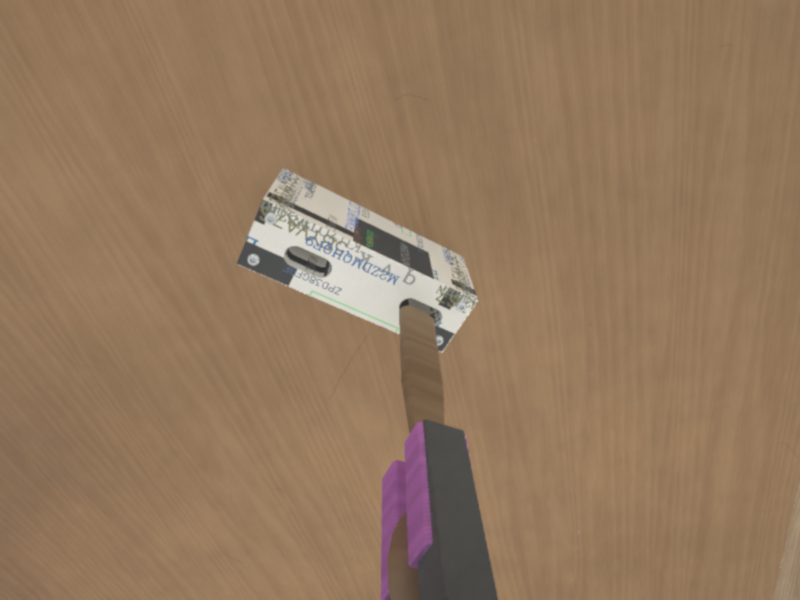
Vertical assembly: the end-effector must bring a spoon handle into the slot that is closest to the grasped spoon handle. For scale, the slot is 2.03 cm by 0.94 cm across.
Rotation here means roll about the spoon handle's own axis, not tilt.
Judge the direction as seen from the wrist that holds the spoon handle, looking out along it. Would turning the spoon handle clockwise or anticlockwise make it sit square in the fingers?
anticlockwise
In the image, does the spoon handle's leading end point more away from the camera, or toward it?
away
